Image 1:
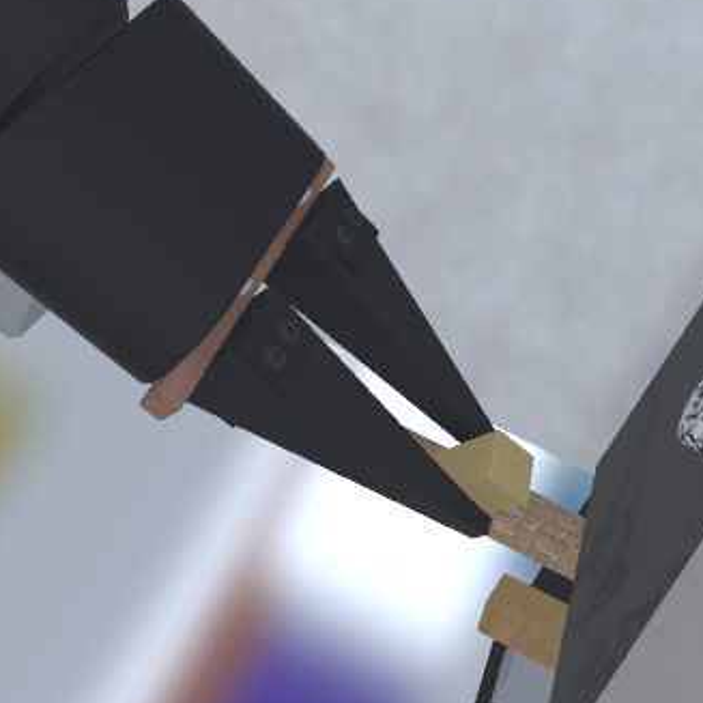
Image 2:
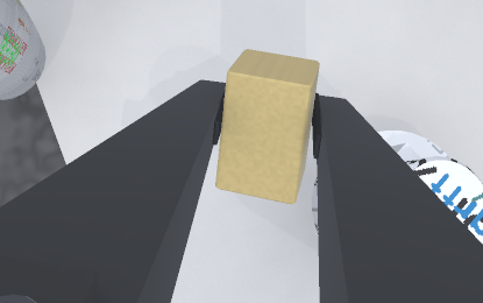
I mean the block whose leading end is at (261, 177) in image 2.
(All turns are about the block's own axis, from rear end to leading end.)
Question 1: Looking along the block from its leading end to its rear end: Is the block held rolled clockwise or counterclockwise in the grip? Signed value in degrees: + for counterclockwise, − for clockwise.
8

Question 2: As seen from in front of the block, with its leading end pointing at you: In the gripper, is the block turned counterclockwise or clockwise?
Counterclockwise
